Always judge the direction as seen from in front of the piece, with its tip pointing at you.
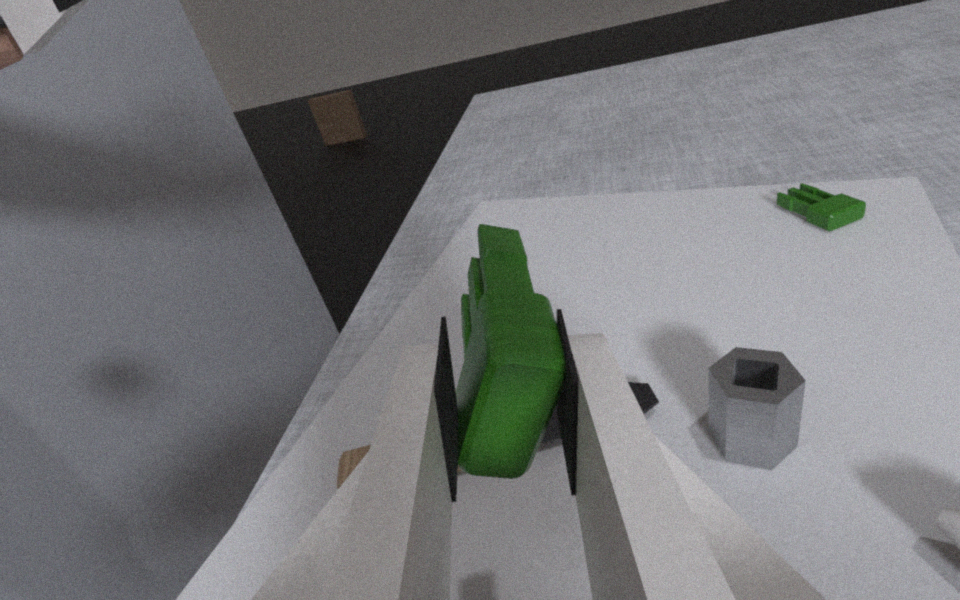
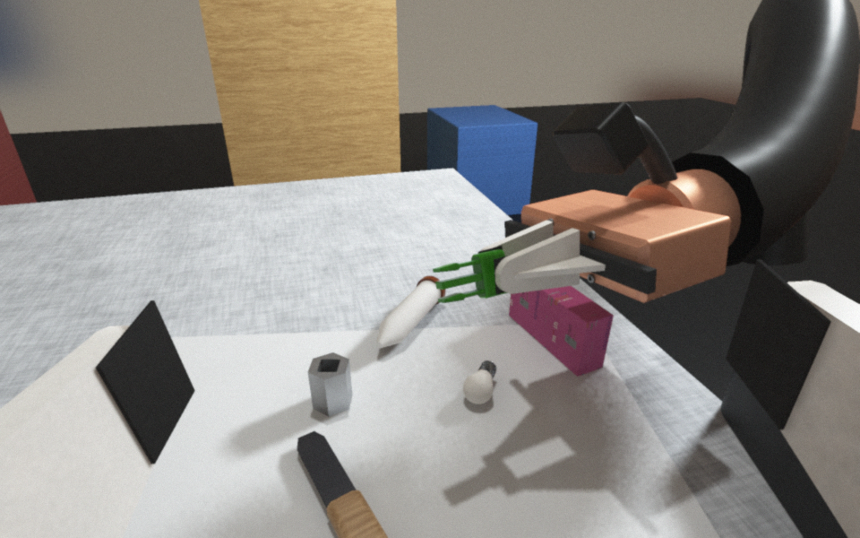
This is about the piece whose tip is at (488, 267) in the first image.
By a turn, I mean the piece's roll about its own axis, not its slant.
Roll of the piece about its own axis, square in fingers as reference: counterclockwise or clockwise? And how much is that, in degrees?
Counterclockwise, 17°
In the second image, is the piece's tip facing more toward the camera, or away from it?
Toward
